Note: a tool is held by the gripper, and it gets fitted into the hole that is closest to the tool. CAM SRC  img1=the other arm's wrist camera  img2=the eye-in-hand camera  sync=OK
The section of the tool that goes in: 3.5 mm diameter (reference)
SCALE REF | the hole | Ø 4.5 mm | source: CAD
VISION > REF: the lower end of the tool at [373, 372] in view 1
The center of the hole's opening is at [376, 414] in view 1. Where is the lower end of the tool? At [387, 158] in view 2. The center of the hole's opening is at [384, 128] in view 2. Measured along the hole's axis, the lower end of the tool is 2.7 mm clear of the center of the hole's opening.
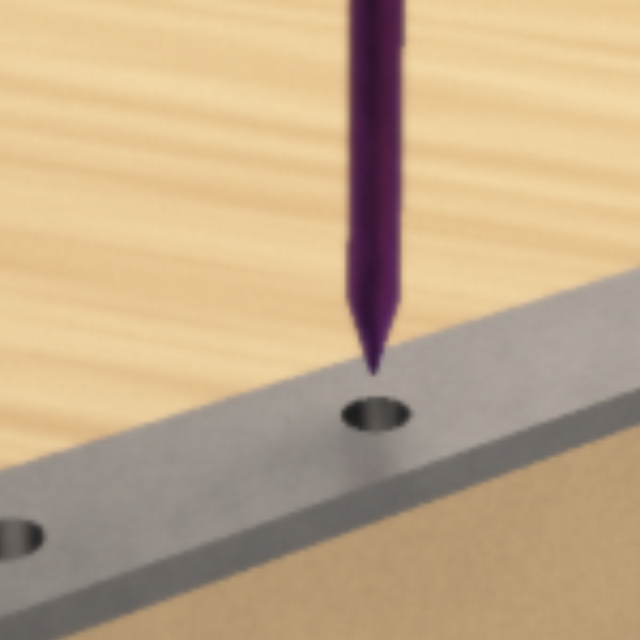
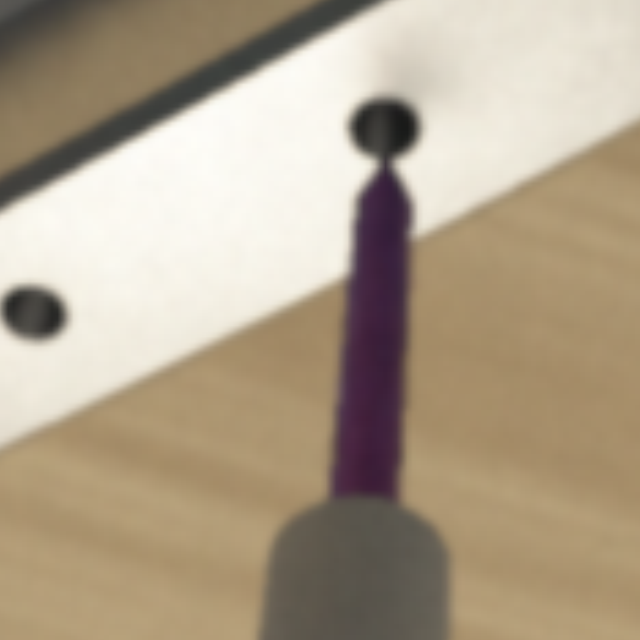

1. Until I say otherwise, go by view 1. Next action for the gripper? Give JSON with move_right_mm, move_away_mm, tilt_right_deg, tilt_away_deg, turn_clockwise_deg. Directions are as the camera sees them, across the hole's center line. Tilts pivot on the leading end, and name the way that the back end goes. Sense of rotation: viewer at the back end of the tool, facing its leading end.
{"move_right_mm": 0.2, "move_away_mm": -0.4, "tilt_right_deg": 0, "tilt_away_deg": 0, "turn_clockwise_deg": 0}
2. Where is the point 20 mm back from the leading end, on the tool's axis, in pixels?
[375, 81]
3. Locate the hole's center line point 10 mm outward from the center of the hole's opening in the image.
[377, 272]
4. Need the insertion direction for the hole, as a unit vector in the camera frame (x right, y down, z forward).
[-0.03, 0.96, 0.27]
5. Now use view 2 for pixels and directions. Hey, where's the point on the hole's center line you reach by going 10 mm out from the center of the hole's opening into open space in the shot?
[378, 218]
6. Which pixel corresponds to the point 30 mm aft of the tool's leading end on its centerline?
[365, 475]
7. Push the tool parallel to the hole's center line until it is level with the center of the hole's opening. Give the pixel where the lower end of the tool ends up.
[388, 135]
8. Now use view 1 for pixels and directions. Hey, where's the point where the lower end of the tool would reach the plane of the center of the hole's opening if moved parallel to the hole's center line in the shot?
[372, 411]
